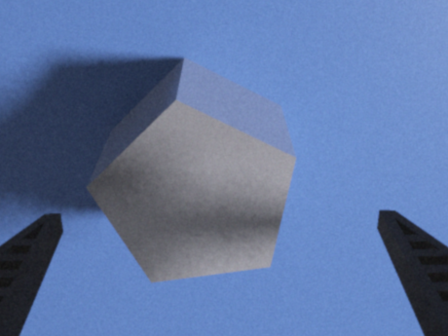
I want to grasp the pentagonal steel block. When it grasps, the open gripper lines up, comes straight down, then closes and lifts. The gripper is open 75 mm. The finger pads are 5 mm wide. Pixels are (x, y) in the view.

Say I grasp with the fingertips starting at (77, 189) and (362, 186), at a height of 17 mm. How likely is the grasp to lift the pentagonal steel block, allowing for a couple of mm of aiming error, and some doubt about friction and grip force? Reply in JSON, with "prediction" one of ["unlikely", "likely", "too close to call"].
{"prediction": "likely"}
